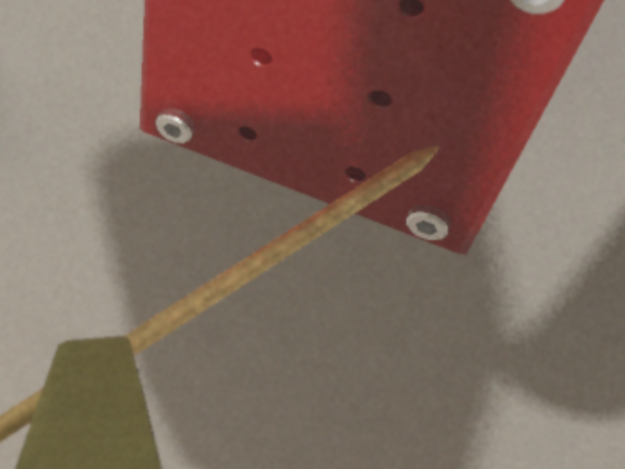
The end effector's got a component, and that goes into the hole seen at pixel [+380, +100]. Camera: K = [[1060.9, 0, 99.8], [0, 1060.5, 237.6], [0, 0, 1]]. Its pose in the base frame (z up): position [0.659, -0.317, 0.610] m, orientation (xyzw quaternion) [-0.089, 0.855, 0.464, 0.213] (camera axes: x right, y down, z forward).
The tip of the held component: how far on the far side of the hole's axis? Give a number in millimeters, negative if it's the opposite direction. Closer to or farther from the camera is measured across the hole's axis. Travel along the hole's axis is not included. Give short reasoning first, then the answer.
Tip at (438, 146), hole at (380, 100)
Gap along the axis ≈ 5.2 mm
Pushed straight in, it lands at (454, 109)
Its miss has a component of 17.7 px to the near side
Scale that way ≈ 6.78 px/mm
Offset = 17.7 / 6.78 = 2.6 mm
So: -2.6

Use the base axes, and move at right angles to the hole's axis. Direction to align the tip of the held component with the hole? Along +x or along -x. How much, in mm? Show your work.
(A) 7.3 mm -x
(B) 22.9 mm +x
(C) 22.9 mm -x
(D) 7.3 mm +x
Move right ≈ -7.1 mm, along [-1.00, 0.08, 0.00]
Move to the far side ≈ 2.6 mm, along [0.08, 1.00, 0.00]
x: -7.1 × -1.0 + 2.6 × 0.08 = 7.3 mm
So: D

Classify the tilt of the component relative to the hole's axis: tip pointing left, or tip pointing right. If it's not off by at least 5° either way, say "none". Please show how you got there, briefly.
Tip at (438, 146)
30 mm back along its center line: (191, 305)
If it were straight, that would be at (333, 401)
The difference has a component of 169.9 px left
At about 11.64 px/mm, that's 169.9 / 11.64 = 14.6 mm
Its rear end leans asin(14.6 / 30) = 29° that way, so its tip points right
So: Right

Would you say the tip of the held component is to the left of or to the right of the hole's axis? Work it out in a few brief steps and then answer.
Tip at (438, 146), hole at (380, 100)
Gap along the axis ≈ 5.2 mm
Pushed straight in, it lands at (454, 109)
Its miss has a component of 71.6 px right
Scale that way ≈ 10.08 px/mm
Offset = 71.6 / 10.08 = 7.1 mm
So: Right

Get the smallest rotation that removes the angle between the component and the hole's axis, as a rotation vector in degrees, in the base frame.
[2, -29, 0]

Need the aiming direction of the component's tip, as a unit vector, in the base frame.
[-0.49, -0.03, -0.87]

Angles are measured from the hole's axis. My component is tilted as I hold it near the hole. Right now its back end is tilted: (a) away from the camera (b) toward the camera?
a

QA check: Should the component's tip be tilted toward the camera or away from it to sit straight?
The tip should be tilted 4° away from the camera.

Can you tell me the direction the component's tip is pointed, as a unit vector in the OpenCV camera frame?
[0.83, -0.50, 0.26]
